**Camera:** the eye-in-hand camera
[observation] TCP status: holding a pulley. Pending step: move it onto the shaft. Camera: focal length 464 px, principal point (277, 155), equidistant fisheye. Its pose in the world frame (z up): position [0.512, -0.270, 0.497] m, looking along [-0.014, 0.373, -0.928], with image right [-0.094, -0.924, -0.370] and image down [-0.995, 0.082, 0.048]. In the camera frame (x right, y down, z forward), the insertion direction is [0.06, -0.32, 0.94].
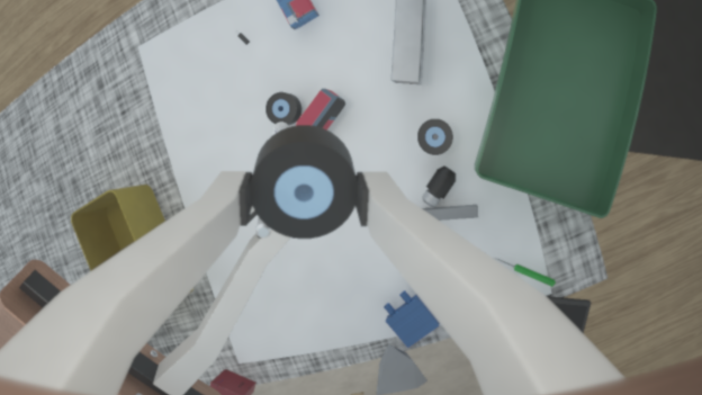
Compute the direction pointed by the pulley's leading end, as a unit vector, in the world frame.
[0.35, 0.26, -0.90]
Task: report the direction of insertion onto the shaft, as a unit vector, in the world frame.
[0.30, 0.27, -0.91]
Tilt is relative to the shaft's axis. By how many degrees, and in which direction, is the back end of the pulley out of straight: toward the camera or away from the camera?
3°, away from the camera
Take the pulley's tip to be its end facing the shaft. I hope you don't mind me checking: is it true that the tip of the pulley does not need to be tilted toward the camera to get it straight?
Yes
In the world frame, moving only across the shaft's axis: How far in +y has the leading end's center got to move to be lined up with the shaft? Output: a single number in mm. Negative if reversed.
20.9
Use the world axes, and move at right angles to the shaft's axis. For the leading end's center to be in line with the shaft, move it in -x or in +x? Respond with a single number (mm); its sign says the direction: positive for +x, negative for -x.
-25.0
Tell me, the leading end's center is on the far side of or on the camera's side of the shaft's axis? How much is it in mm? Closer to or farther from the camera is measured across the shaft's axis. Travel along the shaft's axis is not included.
Camera's side, 29.7 mm
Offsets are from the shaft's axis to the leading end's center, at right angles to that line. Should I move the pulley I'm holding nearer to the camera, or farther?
I should move it farther.
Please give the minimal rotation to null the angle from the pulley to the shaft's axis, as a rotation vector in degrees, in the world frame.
[0, 3, 1]
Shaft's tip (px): (263, 232)
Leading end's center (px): (304, 171)
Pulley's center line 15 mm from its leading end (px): (304, 188)
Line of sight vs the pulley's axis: 24°
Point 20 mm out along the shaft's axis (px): (258, 257)
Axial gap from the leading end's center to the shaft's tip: 2.9 mm
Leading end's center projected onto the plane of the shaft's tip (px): (304, 168)
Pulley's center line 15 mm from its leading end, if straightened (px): (304, 186)
